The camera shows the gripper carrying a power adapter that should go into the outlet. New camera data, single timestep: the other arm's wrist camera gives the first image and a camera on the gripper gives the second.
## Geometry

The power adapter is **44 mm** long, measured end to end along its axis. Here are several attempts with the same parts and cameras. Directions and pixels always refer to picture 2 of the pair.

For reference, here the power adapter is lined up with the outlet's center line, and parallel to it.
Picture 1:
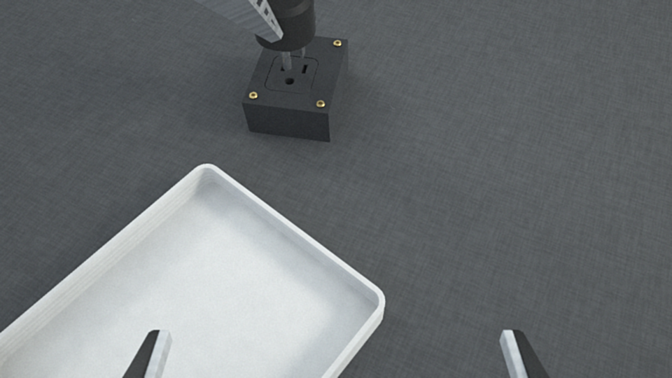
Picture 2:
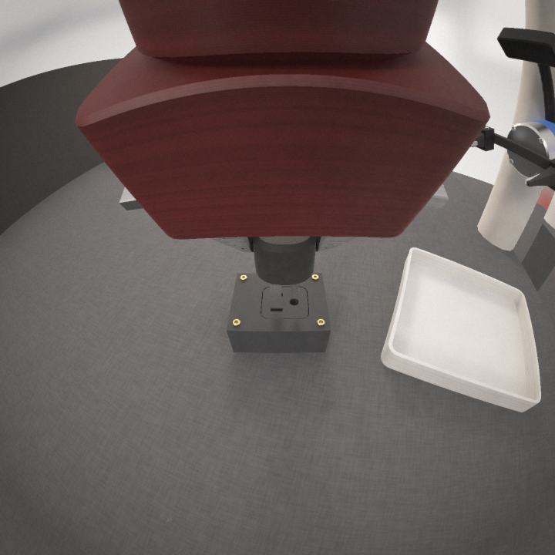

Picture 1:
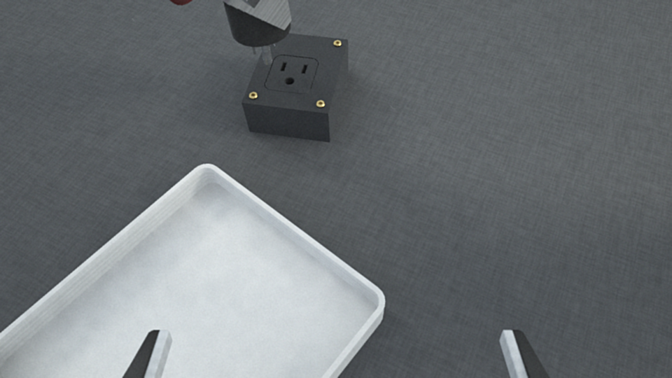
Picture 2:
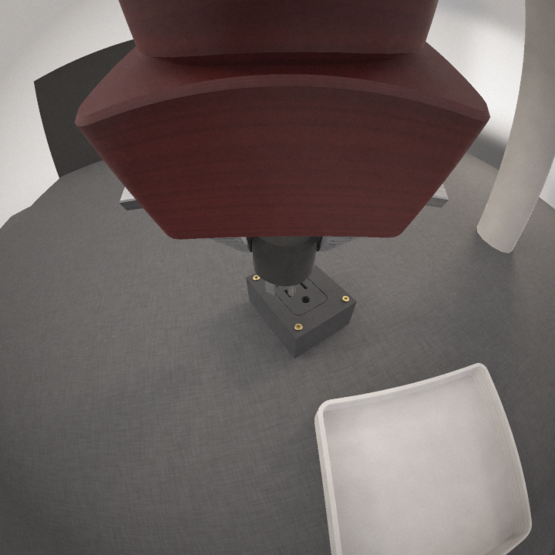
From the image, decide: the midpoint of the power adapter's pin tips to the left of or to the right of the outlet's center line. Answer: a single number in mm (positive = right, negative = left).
-11

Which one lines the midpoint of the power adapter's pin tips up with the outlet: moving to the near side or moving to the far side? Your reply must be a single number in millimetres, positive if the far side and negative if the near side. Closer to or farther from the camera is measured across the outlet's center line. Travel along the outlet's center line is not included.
8

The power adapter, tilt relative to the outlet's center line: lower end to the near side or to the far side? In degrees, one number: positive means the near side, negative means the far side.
-1
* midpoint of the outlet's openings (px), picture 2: (300, 293)
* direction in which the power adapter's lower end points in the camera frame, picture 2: [0.00, 0.71, 0.71]
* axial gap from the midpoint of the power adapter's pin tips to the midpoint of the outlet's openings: 12 mm

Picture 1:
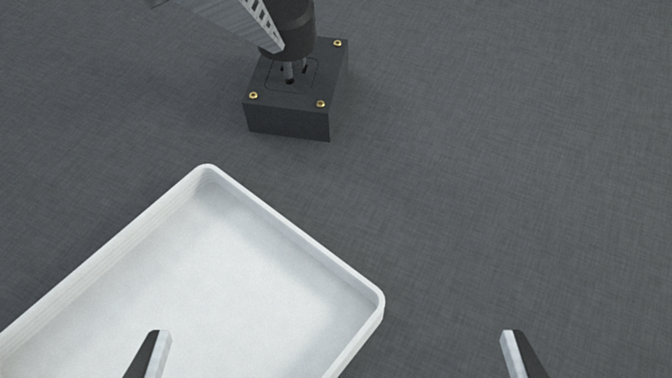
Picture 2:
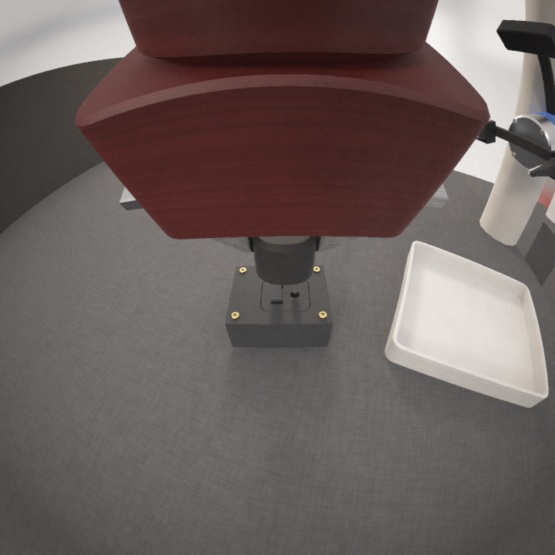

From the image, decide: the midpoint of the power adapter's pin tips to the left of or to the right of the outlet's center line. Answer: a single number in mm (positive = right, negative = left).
0

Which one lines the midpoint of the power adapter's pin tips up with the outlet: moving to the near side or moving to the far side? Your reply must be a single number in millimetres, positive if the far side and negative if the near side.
0

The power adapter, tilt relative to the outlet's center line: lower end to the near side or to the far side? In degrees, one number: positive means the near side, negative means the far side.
0
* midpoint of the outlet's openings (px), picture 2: (285, 294)
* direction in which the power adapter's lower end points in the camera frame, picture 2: [0.02, 0.73, 0.69]
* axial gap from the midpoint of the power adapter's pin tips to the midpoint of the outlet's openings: 3 mm

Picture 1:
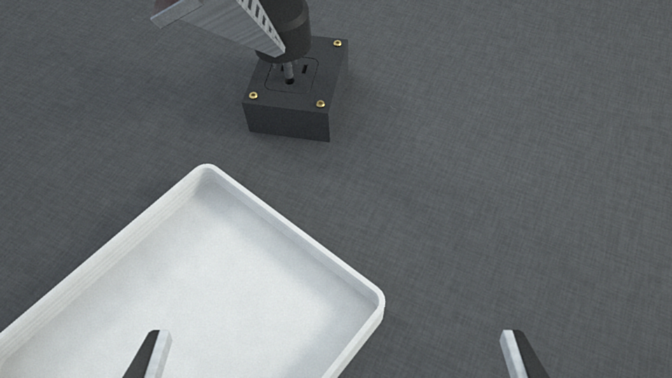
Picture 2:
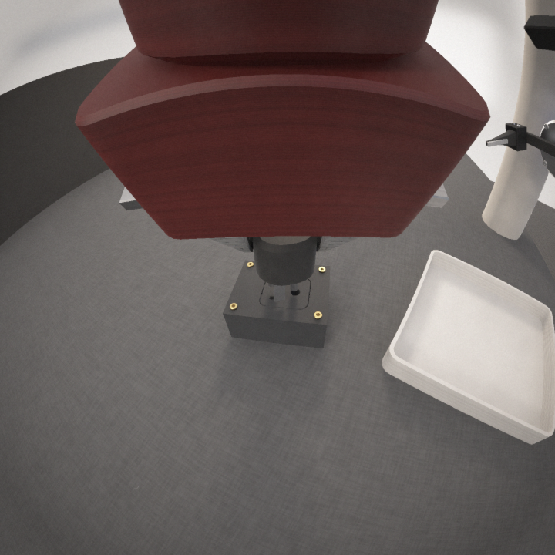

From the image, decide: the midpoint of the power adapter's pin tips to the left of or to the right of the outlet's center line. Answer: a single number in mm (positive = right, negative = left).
-1

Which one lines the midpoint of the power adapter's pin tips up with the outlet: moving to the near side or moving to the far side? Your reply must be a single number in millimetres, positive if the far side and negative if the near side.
3

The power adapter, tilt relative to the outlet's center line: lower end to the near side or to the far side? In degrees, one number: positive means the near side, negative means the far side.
0
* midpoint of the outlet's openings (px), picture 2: (285, 291)
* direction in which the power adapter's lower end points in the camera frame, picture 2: [0.02, 0.73, 0.69]
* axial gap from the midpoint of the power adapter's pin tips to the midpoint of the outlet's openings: 3 mm

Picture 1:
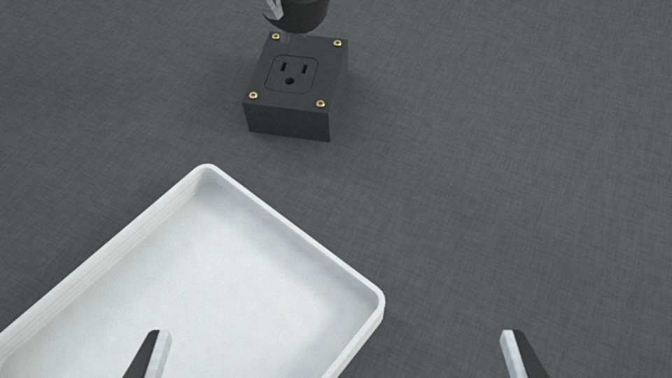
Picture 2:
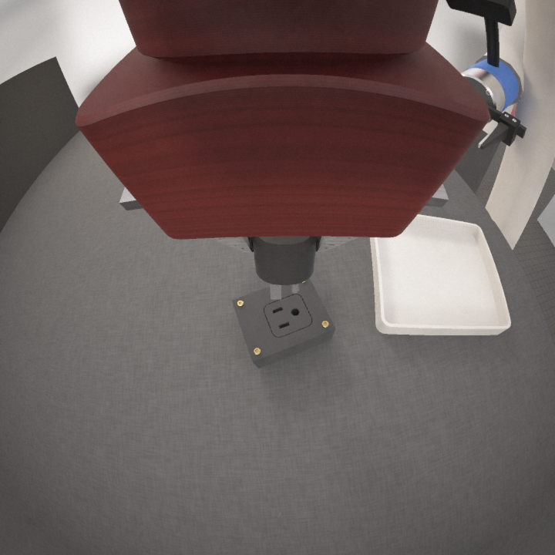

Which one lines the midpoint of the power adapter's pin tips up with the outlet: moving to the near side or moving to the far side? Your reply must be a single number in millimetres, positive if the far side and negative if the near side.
-3

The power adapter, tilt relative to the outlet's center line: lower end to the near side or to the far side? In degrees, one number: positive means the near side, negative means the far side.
15
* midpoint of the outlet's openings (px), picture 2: (287, 314)
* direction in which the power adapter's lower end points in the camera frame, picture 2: [0.02, 0.73, 0.69]
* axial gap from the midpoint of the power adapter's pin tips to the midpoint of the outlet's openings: 30 mm

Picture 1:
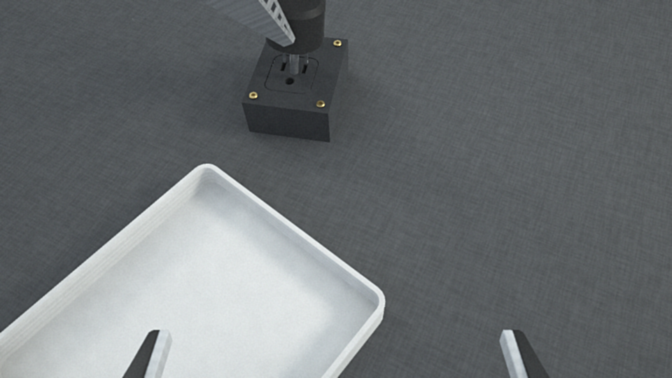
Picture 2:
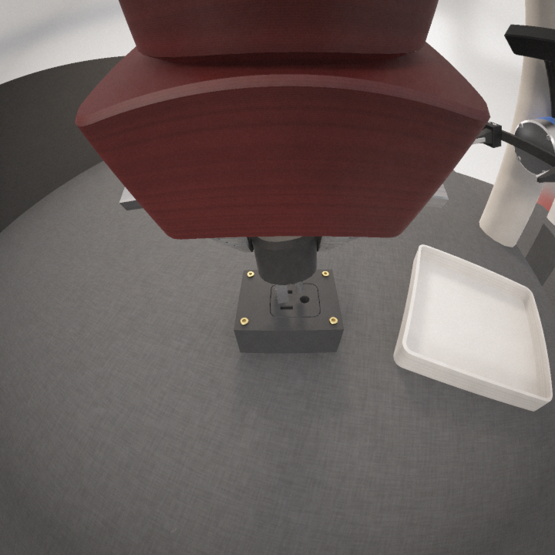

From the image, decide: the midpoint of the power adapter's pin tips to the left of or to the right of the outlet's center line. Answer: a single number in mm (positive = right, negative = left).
-3

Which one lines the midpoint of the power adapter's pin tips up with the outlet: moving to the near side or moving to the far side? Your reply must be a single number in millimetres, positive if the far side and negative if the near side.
-1

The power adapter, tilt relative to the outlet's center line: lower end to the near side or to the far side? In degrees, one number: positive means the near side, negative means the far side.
4
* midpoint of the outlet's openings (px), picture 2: (294, 299)
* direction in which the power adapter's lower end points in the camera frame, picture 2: [0.11, 0.78, 0.62]
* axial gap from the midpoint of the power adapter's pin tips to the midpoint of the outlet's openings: 4 mm
